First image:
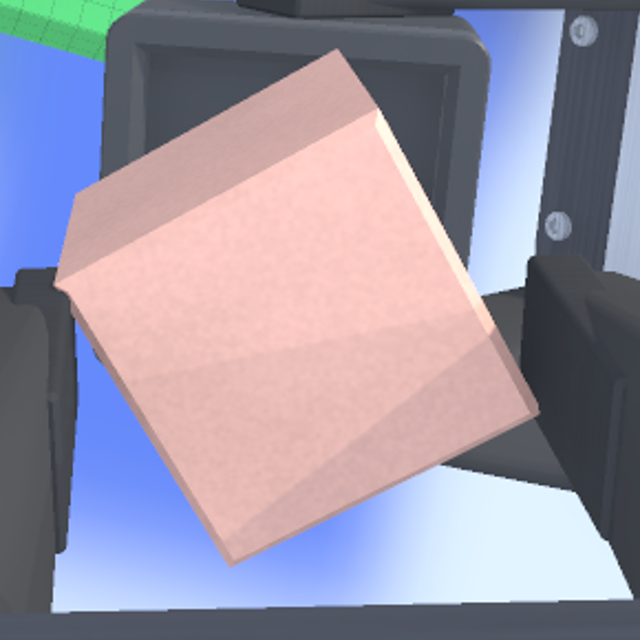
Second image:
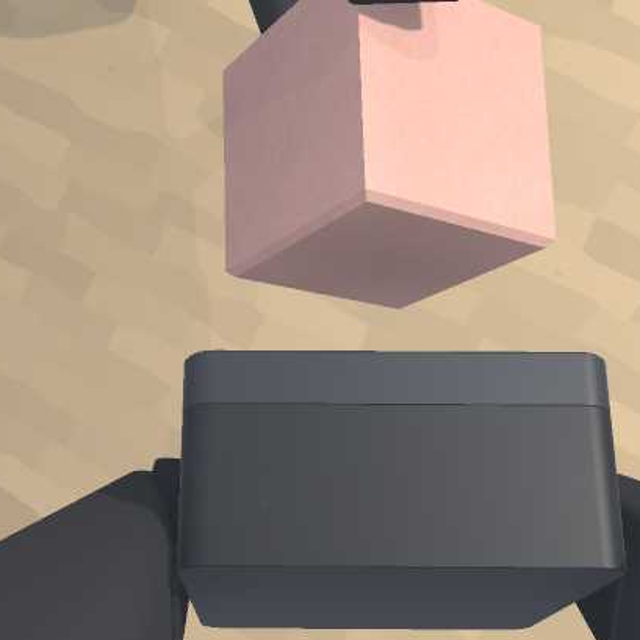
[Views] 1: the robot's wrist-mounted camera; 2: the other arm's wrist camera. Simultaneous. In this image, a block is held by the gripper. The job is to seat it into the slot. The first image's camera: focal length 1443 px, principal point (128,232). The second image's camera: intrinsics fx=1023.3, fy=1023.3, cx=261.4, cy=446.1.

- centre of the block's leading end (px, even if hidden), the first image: (275,244)
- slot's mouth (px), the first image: (282,212)
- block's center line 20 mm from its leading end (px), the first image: (289,304)
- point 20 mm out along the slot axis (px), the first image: (272,254)
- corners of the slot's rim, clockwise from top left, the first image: (143,54), (448,76), (417,365), (129,337)
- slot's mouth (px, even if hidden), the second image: (375,420)
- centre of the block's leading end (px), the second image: (385,263)
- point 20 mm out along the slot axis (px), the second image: (371,282)
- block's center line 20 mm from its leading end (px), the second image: (379,127)
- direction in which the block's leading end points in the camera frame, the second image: [0.02, 0.98, -0.18]
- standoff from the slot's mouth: 22.7 mm
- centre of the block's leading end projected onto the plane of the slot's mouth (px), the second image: (390,419)
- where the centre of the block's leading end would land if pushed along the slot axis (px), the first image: (285,197)
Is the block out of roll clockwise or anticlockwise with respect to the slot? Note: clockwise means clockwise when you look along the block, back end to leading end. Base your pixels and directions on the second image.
anticlockwise
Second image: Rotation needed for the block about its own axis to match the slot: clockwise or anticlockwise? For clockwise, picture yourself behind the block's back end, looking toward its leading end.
clockwise
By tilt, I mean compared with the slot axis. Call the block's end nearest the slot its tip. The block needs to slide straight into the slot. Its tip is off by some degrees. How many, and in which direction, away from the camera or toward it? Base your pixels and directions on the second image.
8 degrees, away from the camera.
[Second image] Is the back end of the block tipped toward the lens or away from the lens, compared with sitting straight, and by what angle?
Toward the lens, 8°
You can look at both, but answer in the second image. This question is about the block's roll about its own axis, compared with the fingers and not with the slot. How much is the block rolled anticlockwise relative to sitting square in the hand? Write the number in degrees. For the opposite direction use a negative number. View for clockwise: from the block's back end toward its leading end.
+28
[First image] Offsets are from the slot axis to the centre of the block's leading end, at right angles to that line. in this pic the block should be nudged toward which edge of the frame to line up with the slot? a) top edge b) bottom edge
b
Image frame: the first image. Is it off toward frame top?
Yes
